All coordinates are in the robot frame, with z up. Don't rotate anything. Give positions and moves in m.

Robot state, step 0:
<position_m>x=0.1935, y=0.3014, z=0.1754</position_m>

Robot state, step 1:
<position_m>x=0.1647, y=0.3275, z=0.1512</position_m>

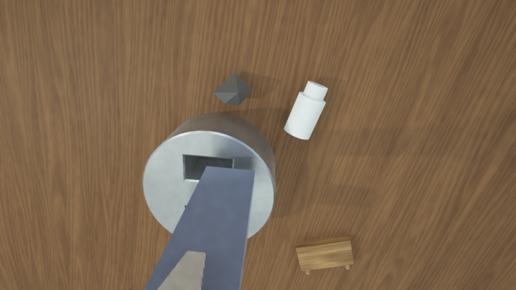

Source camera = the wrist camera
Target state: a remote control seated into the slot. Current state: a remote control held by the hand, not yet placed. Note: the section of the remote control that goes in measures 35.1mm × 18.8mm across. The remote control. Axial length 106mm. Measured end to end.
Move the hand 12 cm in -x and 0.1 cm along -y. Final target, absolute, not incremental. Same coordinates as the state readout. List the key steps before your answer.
Now at x=0.1647, y=0.3275, z=0.1512
Move by x=-0.1200, y=-0.0010, z=0.0000
x: 0.1647 - 0.1200 = 0.0447
y: 0.3275 - 0.0010 = 0.3265
z: 0.1512 + 0.0000 = 0.1512
=> x=0.0447, y=0.3265, z=0.1512

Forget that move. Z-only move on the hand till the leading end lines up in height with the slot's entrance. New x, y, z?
x=0.1647, y=0.3275, z=0.1380
